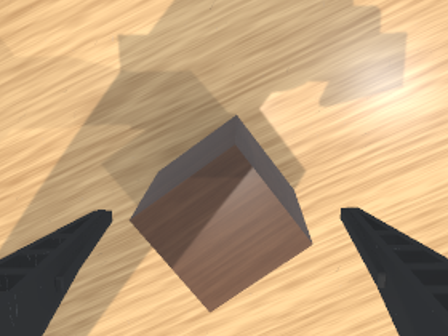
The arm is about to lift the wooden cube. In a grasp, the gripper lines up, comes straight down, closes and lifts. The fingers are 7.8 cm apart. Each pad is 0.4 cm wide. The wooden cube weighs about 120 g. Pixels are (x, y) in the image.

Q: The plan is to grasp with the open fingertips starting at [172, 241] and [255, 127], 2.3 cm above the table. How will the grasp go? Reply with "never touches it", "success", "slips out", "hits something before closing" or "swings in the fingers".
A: success
